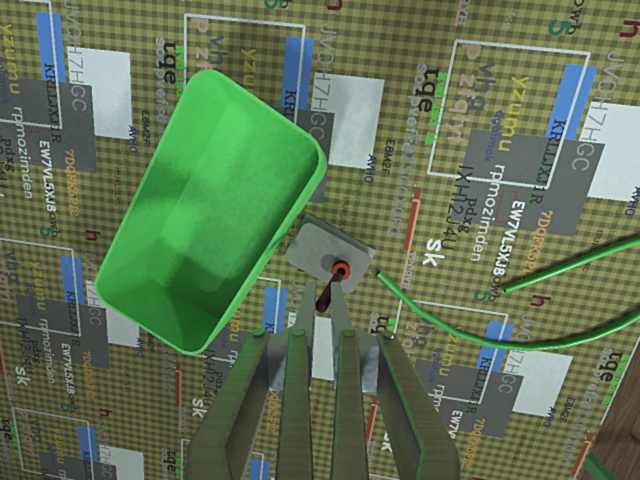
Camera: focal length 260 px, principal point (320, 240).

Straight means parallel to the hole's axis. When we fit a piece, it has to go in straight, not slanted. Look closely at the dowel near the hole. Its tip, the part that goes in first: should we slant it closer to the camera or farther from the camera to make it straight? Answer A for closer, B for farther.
A

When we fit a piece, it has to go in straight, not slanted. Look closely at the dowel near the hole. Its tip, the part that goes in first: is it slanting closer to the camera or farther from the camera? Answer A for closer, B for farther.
B

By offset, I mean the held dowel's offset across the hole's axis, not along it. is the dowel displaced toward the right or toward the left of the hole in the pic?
toward the left

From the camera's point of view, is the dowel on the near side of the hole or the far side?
The near side.

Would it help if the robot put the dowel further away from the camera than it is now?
Yes

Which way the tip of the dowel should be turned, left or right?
It should be turned to the left.

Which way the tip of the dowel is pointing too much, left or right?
It points too much to the right.

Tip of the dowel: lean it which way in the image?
Left
